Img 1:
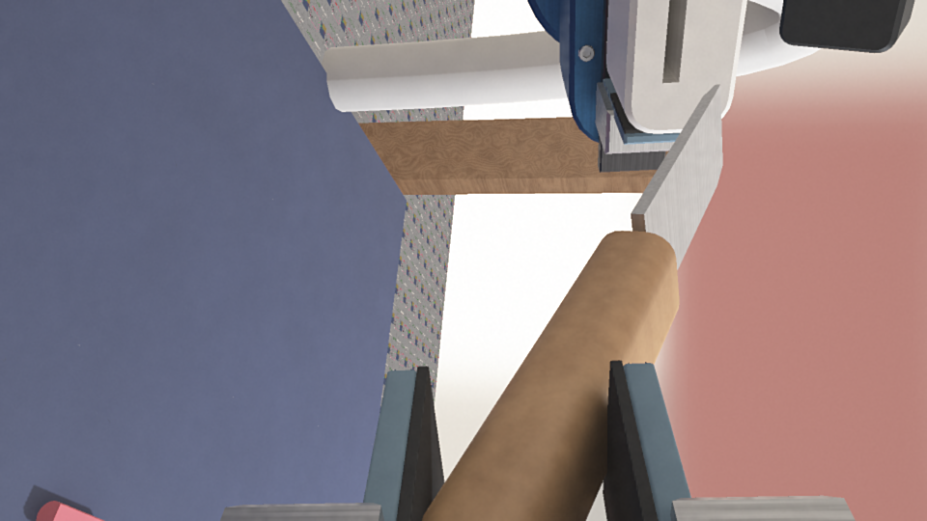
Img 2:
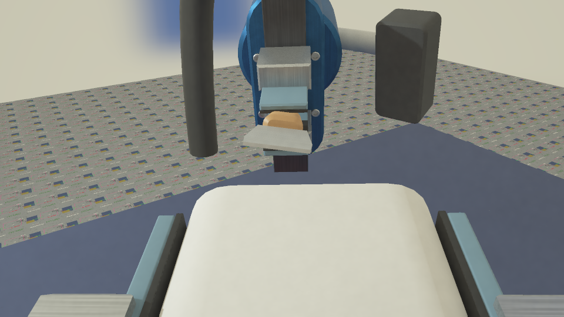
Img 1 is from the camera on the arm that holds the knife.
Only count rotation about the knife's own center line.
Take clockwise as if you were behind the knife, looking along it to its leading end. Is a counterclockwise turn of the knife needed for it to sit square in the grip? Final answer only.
No
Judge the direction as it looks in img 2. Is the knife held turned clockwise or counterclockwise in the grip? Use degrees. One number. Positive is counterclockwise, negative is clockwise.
-9
